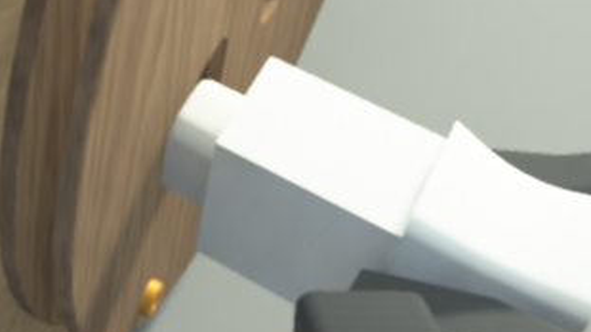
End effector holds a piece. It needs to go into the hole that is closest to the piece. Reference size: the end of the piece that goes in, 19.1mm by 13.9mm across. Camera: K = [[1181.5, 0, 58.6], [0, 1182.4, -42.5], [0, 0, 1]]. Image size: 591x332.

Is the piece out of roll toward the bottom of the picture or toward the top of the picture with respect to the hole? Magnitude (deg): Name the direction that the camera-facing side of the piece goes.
Down, 5°

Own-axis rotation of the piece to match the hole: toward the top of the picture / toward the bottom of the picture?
Up

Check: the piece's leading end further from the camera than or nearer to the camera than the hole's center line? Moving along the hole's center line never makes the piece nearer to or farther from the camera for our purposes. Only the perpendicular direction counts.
Nearer

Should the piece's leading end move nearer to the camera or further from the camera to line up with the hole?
Further

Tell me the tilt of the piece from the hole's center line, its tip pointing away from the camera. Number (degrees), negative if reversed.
1

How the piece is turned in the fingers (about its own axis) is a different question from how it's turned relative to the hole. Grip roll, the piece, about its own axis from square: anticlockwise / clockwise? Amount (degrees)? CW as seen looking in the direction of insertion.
Anticlockwise, 12°

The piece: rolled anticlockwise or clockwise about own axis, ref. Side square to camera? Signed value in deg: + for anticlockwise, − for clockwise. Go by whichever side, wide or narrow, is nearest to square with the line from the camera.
-33

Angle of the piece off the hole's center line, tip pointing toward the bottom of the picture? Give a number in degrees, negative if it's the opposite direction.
-4

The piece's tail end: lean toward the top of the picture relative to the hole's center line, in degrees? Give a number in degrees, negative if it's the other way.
-4
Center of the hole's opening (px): (204, 98)
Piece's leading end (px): (183, 132)
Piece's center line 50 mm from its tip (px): (487, 287)
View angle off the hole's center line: 79°
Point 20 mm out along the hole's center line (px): (317, 146)
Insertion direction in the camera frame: [-0.88, -0.35, 0.33]
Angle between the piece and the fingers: 25°
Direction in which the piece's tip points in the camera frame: [-0.85, -0.40, 0.35]

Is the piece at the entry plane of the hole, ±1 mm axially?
Yes
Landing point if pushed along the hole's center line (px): (179, 130)
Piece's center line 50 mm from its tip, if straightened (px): (495, 267)
